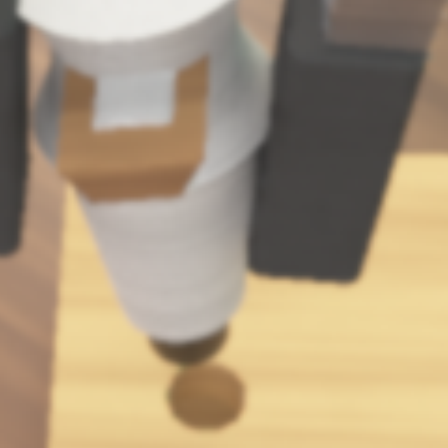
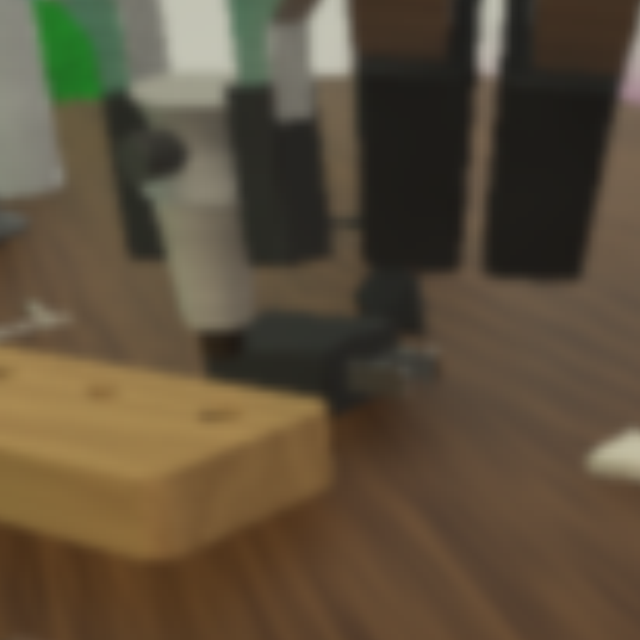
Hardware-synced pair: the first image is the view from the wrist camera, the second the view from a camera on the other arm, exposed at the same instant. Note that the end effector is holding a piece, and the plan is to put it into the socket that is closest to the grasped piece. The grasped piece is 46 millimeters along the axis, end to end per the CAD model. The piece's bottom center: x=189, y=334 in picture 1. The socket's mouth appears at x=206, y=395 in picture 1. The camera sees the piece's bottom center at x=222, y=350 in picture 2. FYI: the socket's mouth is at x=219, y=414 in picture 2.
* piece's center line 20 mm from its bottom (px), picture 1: x=167, y=189
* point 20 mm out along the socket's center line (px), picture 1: x=218, y=282
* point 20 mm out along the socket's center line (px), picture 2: x=204, y=307
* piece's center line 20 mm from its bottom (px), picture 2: x=211, y=243
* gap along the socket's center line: 12.1 mm
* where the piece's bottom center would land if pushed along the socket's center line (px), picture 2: x=231, y=414
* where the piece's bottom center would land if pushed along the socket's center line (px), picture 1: x=184, y=400
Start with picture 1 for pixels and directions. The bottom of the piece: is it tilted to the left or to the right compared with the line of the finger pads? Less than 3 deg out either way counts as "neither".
right
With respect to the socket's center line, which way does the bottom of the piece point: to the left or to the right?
right
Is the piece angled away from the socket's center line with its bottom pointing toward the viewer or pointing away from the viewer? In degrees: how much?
5 deg toward
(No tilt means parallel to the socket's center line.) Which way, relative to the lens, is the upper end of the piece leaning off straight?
Away from the lens
